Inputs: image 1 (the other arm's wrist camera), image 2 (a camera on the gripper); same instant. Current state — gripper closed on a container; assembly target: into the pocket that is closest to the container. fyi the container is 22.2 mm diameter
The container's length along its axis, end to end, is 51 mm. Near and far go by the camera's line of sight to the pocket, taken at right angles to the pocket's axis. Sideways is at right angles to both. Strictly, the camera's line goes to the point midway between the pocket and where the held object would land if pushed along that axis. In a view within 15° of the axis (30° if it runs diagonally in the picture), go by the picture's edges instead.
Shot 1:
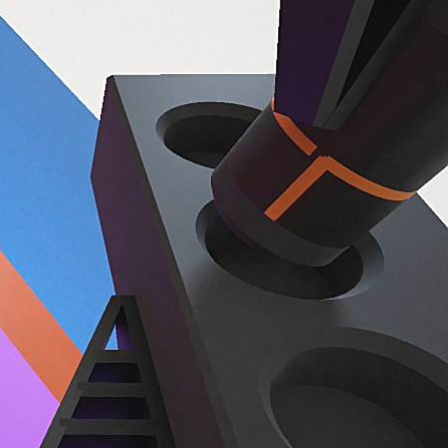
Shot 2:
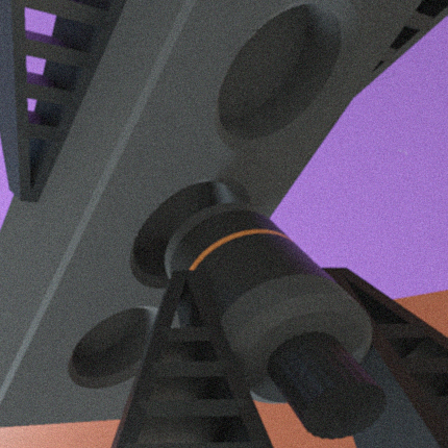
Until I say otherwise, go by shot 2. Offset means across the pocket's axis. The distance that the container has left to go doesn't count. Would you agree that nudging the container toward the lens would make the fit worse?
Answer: No

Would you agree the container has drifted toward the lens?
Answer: No

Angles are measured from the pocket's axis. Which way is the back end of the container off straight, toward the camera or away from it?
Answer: Toward the camera, by 19.9°.

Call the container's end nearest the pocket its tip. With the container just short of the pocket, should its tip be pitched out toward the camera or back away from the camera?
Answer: Out toward the camera
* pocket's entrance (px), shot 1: [286, 239]
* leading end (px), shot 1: [264, 221]
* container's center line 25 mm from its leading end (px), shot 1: [410, 74]
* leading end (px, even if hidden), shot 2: [215, 247]
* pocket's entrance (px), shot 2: [190, 236]
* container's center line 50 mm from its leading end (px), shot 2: [340, 406]
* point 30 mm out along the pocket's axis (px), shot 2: [286, 331]
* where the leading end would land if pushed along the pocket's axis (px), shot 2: [206, 239]
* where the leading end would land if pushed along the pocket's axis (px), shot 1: [256, 238]
